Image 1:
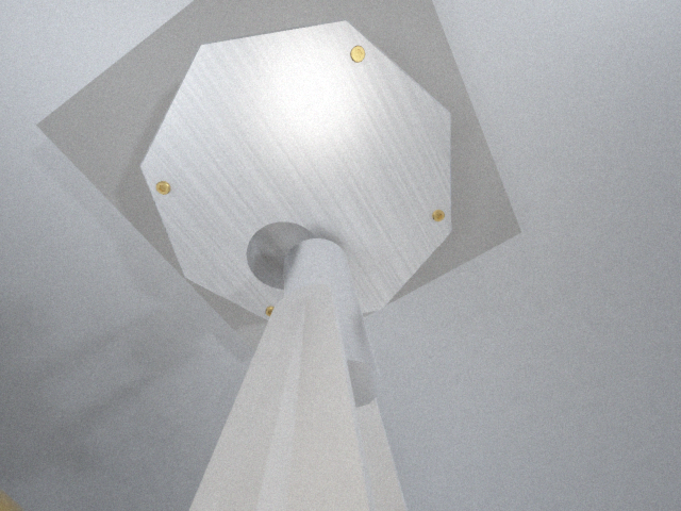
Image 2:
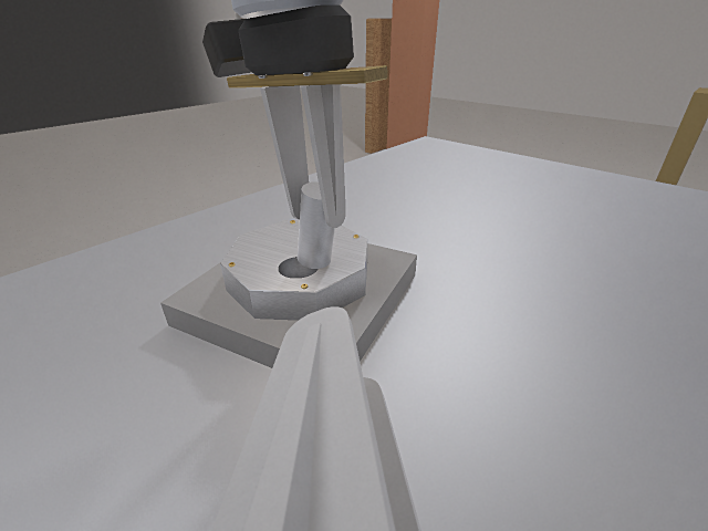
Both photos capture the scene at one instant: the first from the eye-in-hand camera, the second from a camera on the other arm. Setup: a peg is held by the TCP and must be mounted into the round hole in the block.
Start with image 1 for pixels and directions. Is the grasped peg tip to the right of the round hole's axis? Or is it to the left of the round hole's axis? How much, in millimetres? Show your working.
Leading end at (315, 265), round hole at (284, 257)
Gap along the axis ≈ 4.2 mm
Pushed straight in, it lands at (315, 260)
Its miss has a component of 30.8 px to the right
Scale that way ≈ 2.61 px/mm
Offset = 30.8 / 2.61 = 11.8 mm
Answer: Right, 11.8 mm
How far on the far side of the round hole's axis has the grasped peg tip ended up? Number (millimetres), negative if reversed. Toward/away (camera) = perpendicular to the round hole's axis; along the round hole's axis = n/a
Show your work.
Image 1: leading end at (315, 265), round hole at (284, 257)
Image 2: leading end at (314, 258), round hole at (298, 266)
Let g be the gap along the axis, d the offset away from image 1's camera, and s the offset to the right in image 1
s ≈ 11.8 mm
In image 1 it looks 1.4 mm out along the axis: 0.44 g + 0.89 d - 0.09 s = 1.4
In image 2 it looks 5.0 mm out along the axis: 0.85 g - 0.51 d + 0.15 s = 5.0
Solving: g = 4.2 mm, d = 0.7 mm
Answer: 0.7
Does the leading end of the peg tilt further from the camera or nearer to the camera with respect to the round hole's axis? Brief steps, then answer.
Leading end at (315, 265)
10 mm back along its center line: (318, 282)
If it were straight, that would be at (315, 278)
The difference has a component of 3.7 px further from the camera
At about 2.48 px/mm, that's 3.7 / 2.48 = 1.5 mm
Its rear end leans asin(1.5 / 10) = 9° that way, so its leading end points nearer to the camera
Answer: Nearer
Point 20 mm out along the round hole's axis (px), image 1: (280, 283)
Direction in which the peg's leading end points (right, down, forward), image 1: [-0.15, -0.57, 0.81]
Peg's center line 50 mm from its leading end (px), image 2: (320, 195)
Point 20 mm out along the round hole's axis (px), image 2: (296, 242)
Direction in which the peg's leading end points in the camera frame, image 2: [-0.14, 0.78, 0.61]
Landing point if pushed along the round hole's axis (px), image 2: (314, 263)
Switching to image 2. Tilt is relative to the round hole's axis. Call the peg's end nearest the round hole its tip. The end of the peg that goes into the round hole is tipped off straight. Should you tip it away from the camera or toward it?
toward
